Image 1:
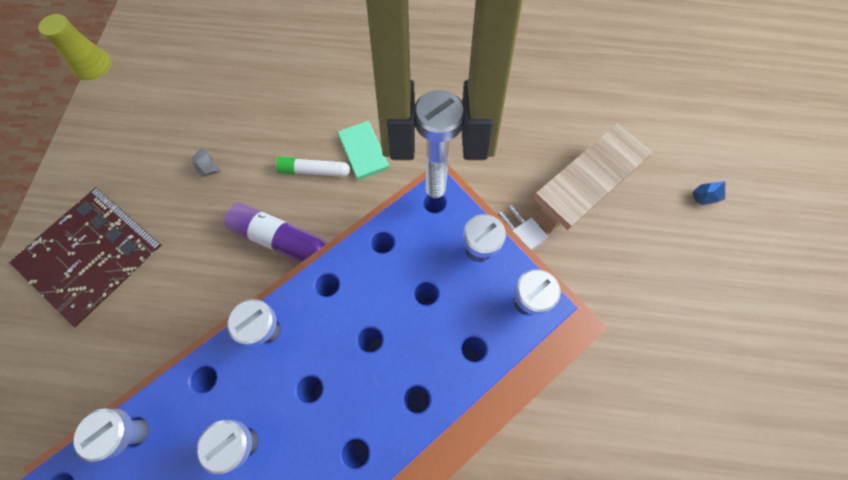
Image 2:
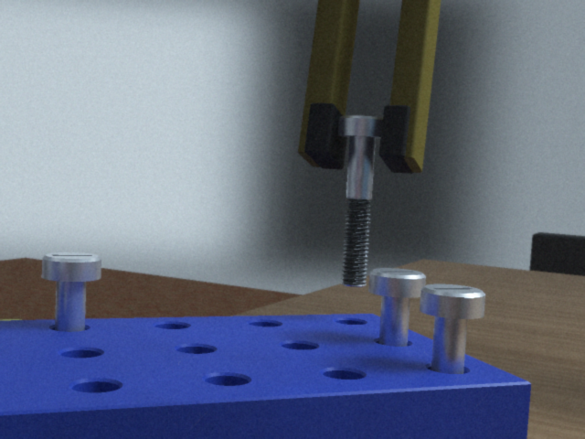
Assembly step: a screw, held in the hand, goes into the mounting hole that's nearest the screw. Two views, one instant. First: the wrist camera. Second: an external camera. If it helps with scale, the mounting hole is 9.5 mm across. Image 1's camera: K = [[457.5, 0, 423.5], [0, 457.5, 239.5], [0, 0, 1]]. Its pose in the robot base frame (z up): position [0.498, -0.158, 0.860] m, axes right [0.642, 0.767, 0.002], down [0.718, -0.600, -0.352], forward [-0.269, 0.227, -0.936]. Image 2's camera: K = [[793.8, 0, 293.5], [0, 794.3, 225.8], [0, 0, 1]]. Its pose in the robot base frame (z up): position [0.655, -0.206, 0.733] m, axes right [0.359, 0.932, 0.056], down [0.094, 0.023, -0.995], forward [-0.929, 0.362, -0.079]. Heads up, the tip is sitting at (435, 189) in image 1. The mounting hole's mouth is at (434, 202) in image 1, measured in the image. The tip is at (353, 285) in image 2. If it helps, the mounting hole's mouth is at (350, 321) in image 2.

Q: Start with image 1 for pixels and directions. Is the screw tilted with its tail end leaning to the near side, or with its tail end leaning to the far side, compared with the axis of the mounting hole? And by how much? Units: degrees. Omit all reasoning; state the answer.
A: 0 degrees
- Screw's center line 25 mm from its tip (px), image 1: (437, 155)
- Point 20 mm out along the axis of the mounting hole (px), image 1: (435, 179)
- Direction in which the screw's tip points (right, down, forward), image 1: [0.00, 0.36, 0.93]
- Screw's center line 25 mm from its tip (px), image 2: (358, 203)
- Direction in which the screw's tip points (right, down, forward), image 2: [-0.06, 1.00, 0.07]
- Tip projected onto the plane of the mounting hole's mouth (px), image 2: (351, 320)
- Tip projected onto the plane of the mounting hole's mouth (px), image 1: (434, 201)
